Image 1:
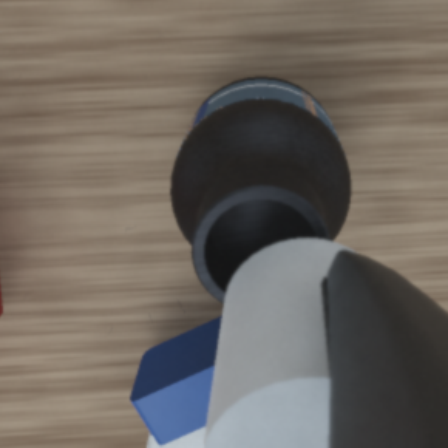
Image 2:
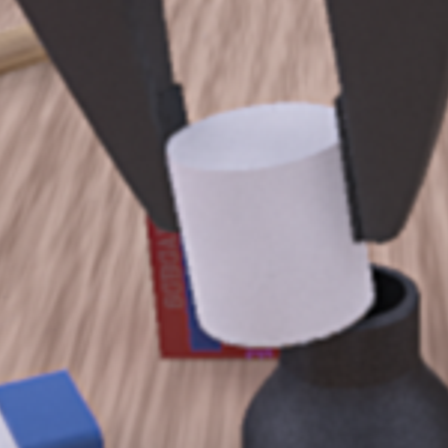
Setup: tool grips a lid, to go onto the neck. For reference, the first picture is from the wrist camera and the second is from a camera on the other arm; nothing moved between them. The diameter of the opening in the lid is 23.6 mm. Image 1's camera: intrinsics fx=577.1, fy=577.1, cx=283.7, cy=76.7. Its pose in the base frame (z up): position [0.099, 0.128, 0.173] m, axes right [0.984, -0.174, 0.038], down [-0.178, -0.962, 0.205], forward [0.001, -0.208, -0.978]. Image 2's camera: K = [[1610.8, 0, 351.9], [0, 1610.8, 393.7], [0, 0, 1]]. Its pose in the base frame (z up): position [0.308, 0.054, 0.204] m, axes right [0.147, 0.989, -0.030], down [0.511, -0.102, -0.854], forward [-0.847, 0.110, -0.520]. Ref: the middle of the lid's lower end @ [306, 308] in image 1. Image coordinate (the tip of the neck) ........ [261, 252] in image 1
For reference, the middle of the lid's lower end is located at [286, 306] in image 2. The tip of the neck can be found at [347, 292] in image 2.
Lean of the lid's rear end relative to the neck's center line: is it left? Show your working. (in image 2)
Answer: Leading end at [286, 306]
20 mm back along its center line: [265, 181]
If it were straight, that would be at [278, 183]
The difference has a component of 13.0 px left
At about 6.97 px/mm, that's 13.0 / 6.97 = 1.9 mm
Its rear end leans asin(1.9 / 20) = 5° that way, so its leading end points right
Final answer: yes
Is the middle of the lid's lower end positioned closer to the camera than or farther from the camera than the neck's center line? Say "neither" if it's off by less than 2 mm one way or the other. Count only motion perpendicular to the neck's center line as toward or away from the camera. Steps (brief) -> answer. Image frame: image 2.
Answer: Image 2: leading end at [286, 306], neck at [347, 292]
Image 1: leading end at [306, 308], neck at [261, 252]
Let g be the gap along the axis, d the offset away from image 2's camera, and s the offset to the right in image 2
s ≈ -9.5 mm
In image 2 it looks -1.6 mm out along the axis: 0.89 g + 0.47 d + 0.01 s = -1.6
In image 1 it looks 7.2 mm across the axis (right is positive): -1.0 d - 0.08 s = 7.2
Solving: g = 1.7 mm, d = -6.4 mm
Final answer: closer
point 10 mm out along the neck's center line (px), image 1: [261, 288]
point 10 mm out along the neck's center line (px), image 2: [345, 234]
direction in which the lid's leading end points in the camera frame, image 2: [0.13, 0.87, 0.48]
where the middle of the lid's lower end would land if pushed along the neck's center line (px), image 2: [286, 315]
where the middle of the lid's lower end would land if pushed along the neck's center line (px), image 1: [305, 302]
